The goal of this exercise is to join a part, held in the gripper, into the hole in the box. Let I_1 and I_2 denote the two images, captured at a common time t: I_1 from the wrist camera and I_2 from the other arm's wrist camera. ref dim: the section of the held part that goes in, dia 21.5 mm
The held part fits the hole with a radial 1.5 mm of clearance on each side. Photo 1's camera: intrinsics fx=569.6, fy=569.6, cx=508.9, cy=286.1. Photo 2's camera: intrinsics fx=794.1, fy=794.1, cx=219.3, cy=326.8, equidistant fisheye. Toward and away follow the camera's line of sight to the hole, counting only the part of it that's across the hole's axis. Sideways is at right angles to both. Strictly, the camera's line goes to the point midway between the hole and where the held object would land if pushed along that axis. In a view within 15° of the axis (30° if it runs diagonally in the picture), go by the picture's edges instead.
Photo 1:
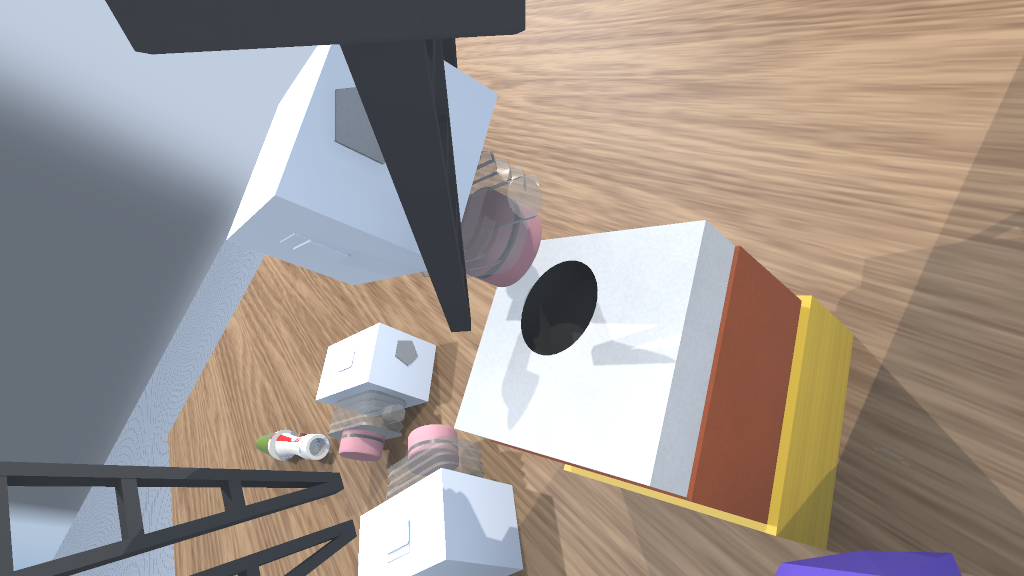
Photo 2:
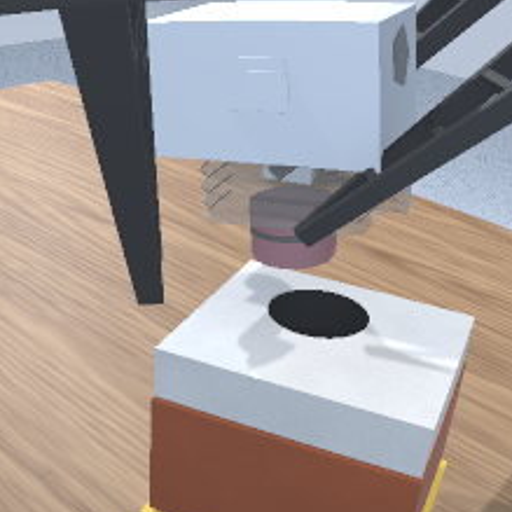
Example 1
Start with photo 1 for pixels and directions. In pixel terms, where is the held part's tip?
[516, 248]
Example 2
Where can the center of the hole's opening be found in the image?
[557, 306]
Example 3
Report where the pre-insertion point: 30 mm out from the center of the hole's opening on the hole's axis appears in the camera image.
[462, 255]
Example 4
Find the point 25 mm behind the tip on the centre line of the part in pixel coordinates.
[430, 209]
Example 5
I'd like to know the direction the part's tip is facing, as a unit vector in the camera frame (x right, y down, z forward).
[0.80, 0.33, 0.51]
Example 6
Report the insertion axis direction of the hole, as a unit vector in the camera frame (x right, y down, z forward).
[0.71, 0.38, 0.59]
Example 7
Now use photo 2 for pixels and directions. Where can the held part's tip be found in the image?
[294, 252]
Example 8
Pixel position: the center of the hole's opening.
[318, 312]
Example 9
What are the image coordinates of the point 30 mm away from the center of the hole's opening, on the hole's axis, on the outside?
[333, 193]
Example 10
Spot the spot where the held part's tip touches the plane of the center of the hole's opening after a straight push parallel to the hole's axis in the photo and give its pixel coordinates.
[291, 281]
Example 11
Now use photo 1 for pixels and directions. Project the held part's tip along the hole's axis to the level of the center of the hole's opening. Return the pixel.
[538, 261]
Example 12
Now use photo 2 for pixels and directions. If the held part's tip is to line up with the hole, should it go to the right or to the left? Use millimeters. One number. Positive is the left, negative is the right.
-7.6
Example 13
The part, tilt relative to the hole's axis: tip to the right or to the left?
Right
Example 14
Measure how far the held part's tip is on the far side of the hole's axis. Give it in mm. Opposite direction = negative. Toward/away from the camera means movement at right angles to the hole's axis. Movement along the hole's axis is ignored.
15.3
